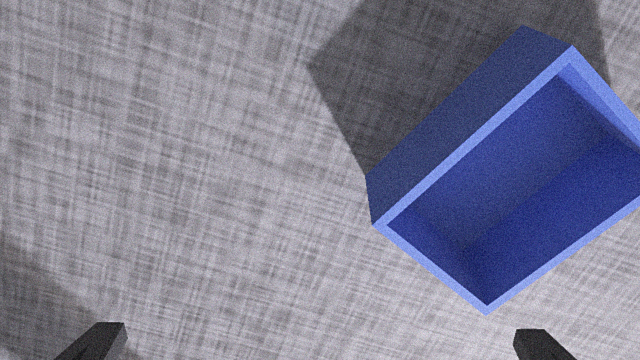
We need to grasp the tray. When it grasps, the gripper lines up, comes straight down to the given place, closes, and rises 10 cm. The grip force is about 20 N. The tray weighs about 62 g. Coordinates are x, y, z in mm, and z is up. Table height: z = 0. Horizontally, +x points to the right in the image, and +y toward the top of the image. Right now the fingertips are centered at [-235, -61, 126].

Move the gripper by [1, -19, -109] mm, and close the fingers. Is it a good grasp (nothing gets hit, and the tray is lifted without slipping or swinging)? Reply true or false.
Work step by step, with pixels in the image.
Open fingertips: [234, 179] and [419, 181]
Their height above the table: 17 mm
Way in: clear.
The fingers overlap it by 27 mm from their tips.
Width at the pads: 7 mm
Once gripped, the pads press on it about 20° from head-on.
Weight: about 62 g
Center of mass: [500, 170], 49 mm horizontally from the middle of where it's gripped
The pads can hold that.
Answer: true
